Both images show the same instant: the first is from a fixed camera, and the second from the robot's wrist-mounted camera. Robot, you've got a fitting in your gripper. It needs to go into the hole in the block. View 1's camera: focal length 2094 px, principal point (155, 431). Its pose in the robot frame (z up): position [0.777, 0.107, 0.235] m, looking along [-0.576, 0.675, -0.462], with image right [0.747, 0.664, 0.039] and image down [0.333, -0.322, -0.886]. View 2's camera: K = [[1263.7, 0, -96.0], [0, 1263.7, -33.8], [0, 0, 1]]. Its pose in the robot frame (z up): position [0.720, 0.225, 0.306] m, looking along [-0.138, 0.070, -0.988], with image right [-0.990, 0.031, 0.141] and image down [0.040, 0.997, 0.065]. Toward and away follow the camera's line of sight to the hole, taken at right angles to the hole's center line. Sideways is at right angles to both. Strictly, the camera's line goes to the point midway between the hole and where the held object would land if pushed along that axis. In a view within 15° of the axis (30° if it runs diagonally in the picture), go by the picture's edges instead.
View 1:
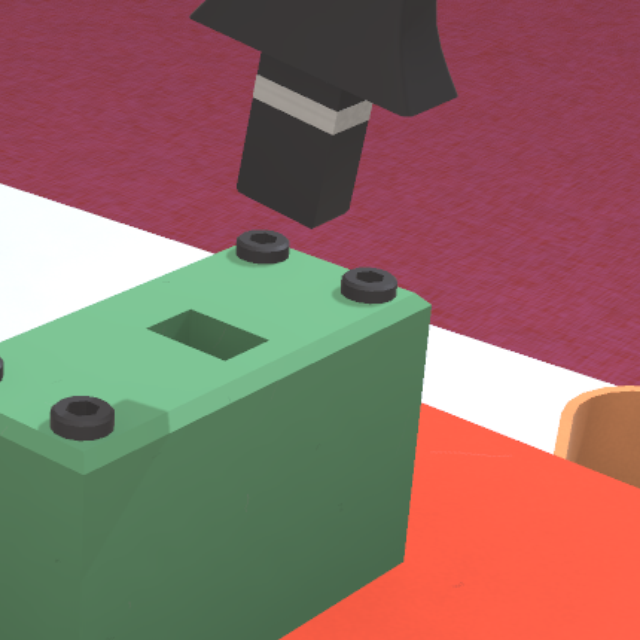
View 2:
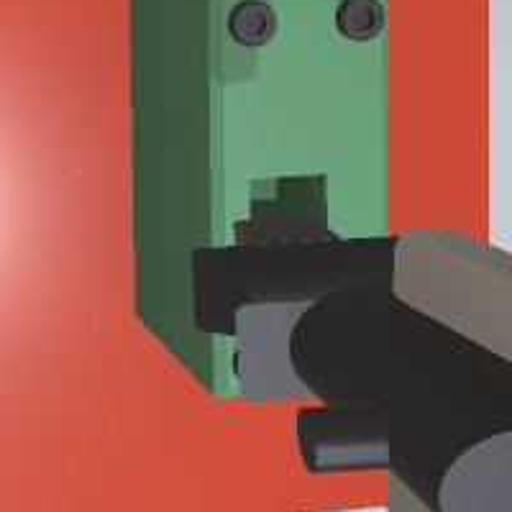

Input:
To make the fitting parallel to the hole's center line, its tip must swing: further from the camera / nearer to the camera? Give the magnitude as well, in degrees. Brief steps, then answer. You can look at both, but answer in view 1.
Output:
If it were straight, the fitting would be seen about 69° from end-on
It's seen about 64° from end-on
Its rear end leans 69 - 64 = 5° nearer to the camera, so its tip points further from the camera
So: nearer, 5°
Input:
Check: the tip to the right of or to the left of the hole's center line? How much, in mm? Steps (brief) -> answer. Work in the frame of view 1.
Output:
Tip at (291, 202), hole at (207, 334)
Gap along the axis ≈ 19.1 mm
Pushed straight in, it lands at (279, 366)
Its miss has a component of 74.2 px to the right
Scale that way ≈ 9.0 px/mm
Offset = 74.2 / 9.0 = 8.2 mm
So: right, 8.2 mm
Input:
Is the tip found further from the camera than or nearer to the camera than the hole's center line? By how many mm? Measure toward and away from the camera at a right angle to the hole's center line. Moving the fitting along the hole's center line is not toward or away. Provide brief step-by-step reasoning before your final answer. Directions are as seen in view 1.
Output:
View 1: tip at (291, 202), hole at (207, 334)
View 2: tip at (273, 242), hole at (288, 203)
Let g be the gap along the axis, d the offset away from view 1's camera, and s the offset to the right in view 1
s ≈ 8.2 mm
In view 1 it looks 14.3 mm out along the axis: 0.91 g + 0.42 d - 0.01 s = 14.3
In view 2 it looks 0.7 mm out along the axis: 0.48 g + 0.82 d - 0.31 s = 0.7
Solving: g = 19.2 mm, d = -7.3 mm
So: nearer, 7.3 mm
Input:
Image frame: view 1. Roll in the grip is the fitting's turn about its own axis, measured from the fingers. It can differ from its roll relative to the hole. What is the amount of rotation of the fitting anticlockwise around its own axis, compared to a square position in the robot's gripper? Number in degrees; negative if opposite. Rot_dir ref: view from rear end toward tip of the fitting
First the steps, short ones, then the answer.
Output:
Across its tip, its midline runs from (255, 184) to (328, 221)
Square in the fingers, that would run from (257, 183) to (326, 222)
So it's rolled about 4° anticlockwise
So: 4
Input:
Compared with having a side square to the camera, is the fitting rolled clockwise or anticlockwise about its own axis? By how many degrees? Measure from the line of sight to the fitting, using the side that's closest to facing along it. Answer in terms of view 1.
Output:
clockwise, 32°
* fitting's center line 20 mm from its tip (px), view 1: (327, 26)
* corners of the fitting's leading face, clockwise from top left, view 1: (238, 192), (272, 177), (345, 213), (311, 229)
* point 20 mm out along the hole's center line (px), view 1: (216, 167)
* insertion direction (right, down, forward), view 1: [-0.04, 0.89, 0.46]
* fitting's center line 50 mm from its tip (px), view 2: (435, 400)
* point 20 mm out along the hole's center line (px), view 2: (357, 242)
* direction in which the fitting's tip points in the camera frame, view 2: [0.01, -0.06, 1.00]
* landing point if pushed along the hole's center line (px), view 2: (216, 204)
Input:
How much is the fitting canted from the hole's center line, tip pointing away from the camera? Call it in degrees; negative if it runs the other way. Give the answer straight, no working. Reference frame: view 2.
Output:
7
